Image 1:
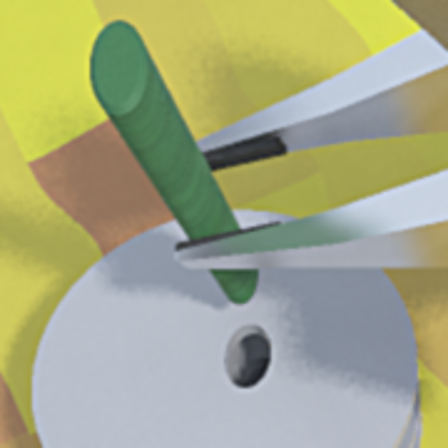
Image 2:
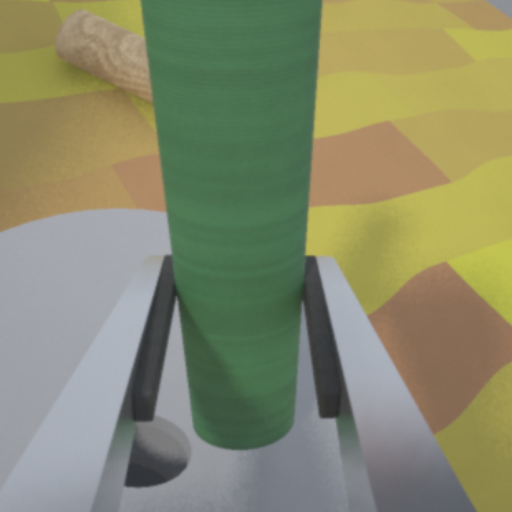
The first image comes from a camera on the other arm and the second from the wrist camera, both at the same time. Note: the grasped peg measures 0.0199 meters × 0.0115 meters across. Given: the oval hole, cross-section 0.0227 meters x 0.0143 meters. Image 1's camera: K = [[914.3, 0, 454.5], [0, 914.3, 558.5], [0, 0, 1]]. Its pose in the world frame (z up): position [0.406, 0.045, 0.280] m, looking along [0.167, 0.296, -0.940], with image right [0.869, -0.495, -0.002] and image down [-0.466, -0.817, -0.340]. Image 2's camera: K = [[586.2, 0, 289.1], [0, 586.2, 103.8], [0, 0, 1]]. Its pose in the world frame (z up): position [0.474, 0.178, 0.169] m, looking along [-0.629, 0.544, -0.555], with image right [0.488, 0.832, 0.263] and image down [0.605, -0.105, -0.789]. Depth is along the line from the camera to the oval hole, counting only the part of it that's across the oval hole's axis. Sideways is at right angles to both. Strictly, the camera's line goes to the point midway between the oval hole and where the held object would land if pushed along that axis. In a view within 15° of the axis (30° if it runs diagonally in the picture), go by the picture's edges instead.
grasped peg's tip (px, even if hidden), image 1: [240, 274]
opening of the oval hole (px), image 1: [248, 355]
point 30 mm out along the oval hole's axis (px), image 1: [224, 295]
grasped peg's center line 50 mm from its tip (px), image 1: [189, 188]
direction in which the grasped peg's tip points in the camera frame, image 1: [0.01, 0.11, 0.99]
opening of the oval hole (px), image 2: [136, 448]
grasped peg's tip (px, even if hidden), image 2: [244, 422]
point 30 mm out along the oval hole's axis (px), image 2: [156, 368]
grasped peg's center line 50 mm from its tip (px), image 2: [239, 249]
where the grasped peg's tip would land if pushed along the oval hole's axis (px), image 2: [229, 454]
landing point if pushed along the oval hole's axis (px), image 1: [249, 302]
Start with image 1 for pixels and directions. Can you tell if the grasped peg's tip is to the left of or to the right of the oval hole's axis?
right
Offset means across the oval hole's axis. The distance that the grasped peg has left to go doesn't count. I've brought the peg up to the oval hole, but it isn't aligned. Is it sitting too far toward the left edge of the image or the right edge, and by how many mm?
The right edge, 6 mm
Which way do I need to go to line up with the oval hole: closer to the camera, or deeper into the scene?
Closer to the camera.
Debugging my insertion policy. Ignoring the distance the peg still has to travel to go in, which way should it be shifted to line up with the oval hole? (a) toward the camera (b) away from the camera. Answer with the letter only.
a
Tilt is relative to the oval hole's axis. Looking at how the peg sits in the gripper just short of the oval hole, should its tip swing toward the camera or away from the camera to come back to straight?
Its tip should swing 12° toward the camera.
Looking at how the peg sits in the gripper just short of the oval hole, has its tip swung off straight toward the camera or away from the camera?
Its tip has swung 12° away from the camera.
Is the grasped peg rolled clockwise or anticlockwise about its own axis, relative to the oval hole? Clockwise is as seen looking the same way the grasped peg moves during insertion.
anticlockwise
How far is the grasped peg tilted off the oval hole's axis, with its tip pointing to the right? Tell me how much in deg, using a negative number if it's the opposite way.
+6
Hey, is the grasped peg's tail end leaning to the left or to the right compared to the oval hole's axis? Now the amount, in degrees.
left, 6°
